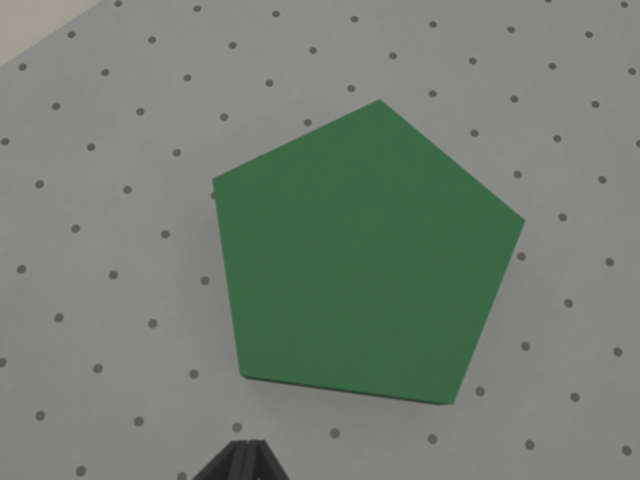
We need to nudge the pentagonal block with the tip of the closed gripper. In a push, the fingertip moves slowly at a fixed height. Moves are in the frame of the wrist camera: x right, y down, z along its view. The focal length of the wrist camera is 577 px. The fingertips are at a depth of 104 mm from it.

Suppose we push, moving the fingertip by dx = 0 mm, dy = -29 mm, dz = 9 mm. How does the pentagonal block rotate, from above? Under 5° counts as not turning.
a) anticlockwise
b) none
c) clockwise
c

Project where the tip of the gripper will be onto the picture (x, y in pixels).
(255, 291)

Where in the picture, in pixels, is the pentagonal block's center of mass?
(359, 256)

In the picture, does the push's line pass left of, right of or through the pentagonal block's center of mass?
Left of it

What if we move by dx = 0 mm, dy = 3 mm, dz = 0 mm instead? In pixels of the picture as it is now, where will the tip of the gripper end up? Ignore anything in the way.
(248, 474)

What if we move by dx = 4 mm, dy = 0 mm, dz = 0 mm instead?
(272, 455)
